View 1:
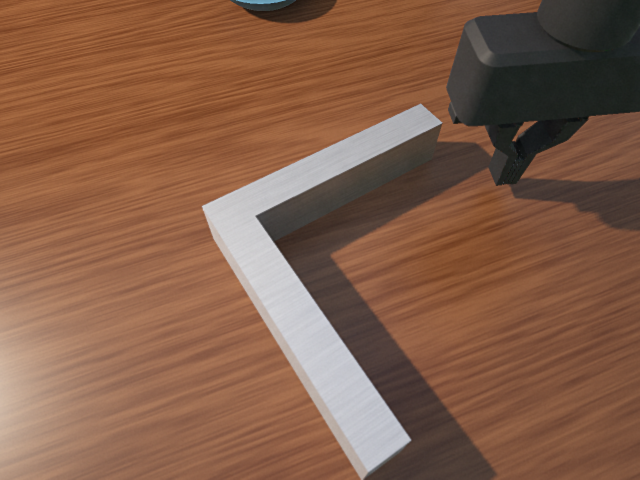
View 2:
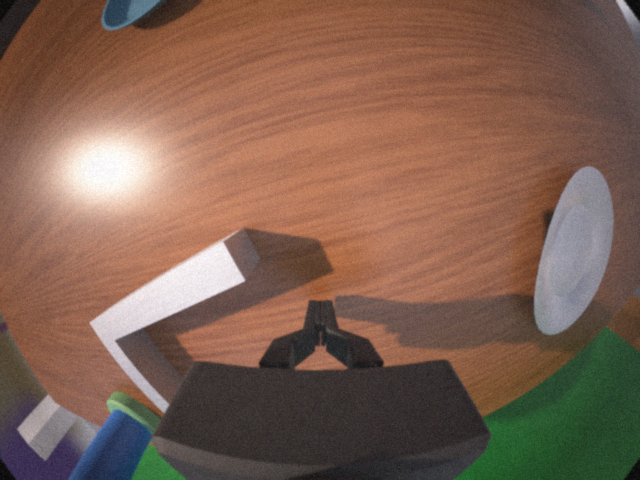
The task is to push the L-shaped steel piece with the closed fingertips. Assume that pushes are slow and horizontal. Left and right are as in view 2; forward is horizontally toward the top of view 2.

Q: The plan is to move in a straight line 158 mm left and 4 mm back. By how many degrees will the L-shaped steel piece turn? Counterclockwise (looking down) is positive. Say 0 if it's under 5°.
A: 31

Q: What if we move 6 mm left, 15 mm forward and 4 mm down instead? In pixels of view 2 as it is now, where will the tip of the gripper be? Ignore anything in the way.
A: (309, 285)
